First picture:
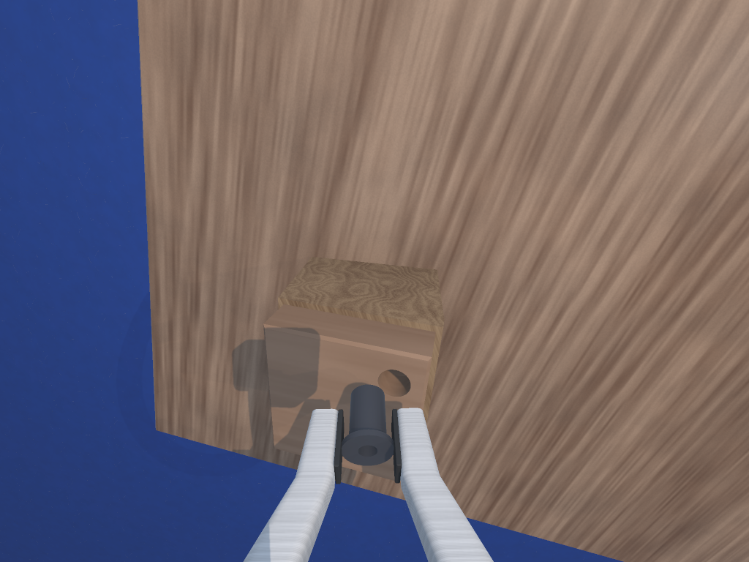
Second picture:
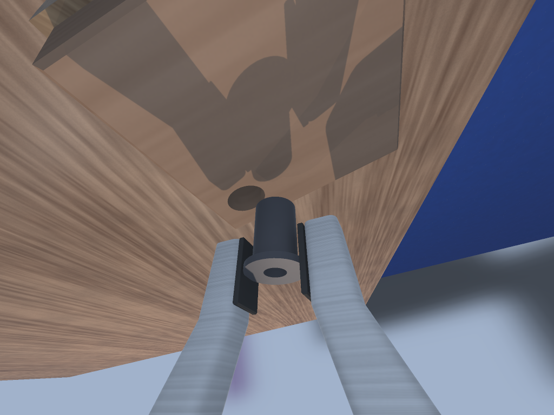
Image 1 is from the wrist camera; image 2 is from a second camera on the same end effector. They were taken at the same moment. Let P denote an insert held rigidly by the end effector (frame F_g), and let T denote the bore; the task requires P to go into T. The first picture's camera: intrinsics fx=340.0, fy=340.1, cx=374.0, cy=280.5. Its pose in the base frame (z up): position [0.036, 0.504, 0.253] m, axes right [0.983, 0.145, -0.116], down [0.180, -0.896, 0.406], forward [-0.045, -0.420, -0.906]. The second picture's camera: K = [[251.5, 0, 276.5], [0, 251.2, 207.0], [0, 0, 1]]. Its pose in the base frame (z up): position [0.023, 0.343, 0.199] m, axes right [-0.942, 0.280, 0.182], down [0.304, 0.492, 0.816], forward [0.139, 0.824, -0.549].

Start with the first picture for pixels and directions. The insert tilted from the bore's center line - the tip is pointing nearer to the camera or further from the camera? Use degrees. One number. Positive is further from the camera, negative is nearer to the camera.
-5
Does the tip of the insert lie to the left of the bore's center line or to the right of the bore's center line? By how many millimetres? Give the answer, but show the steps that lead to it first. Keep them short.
Tip at (367, 396), bore at (394, 383)
Gap along the axis ≈ 9.7 mm
Pushed straight in, it lands at (373, 379)
Its miss has a component of 20.6 px to the left
Scale that way ≈ 2.51 px/mm
Offset = 20.6 / 2.51 = 8.2 mm
So: left, 8.2 mm
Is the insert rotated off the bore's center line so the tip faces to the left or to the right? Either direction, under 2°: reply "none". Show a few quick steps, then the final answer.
Tip at (367, 396)
20 mm back along its center line: (367, 445)
If it were straight, that would be at (352, 438)
The difference has a component of 17.2 px to the right
At about 3.07 px/mm, that's 17.2 / 3.07 = 5.6 mm
Its back end leans asin(5.6 / 20) = 16° that way, so its tip points to the left
So: left
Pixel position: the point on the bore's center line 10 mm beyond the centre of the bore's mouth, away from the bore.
(389, 401)
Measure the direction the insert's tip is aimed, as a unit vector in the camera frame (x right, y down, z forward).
[-0.02, -0.54, 0.84]
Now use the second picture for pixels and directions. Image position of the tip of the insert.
(275, 209)
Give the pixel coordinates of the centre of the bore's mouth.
(246, 198)
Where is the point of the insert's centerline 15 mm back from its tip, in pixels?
(275, 250)
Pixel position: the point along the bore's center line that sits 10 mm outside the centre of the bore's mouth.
(253, 221)
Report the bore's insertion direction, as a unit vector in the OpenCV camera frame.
[-0.29, -0.77, 0.57]
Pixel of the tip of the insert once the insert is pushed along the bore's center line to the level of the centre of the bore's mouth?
(267, 187)
